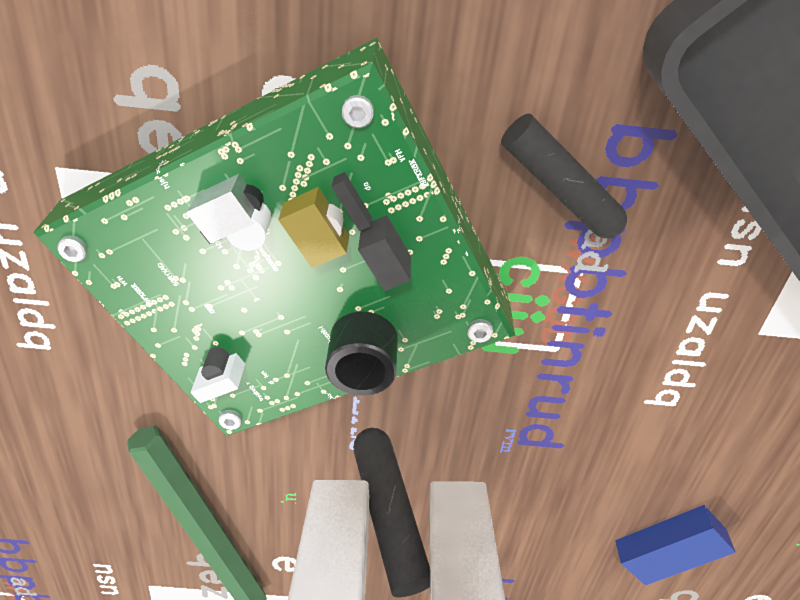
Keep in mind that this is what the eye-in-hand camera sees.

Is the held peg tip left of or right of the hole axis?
Right
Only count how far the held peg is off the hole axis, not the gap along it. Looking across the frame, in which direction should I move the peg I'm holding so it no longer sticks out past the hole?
To the left.
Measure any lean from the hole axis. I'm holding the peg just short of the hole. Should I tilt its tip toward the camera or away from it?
Away from the camera.
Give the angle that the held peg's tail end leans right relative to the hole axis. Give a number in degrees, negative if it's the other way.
18.5
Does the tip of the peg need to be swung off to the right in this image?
Yes.
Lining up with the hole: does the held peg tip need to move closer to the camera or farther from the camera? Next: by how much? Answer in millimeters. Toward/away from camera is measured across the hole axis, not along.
Closer, 9.2 mm
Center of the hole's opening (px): [360, 371]
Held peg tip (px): [367, 431]
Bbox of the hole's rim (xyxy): [335, 352, 386, 390]
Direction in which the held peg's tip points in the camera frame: [-0.27, -0.73, 0.62]
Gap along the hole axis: 6.5 mm
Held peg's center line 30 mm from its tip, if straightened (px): [355, 575]
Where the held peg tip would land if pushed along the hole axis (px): [370, 406]
